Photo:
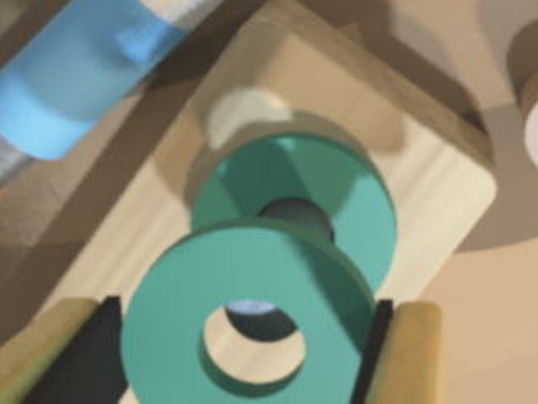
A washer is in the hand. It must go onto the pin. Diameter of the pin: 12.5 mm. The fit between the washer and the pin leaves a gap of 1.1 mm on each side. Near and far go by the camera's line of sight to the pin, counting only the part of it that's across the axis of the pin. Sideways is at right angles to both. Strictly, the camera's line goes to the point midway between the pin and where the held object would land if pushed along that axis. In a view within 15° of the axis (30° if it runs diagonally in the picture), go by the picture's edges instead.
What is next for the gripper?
It's lined up and straight, so push it straight on.
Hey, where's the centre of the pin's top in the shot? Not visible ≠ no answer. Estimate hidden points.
[265, 304]
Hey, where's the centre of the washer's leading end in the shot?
[256, 334]
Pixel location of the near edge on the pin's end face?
[279, 268]
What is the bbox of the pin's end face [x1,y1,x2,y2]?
[223, 265, 307, 343]
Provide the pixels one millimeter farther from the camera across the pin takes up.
6.2
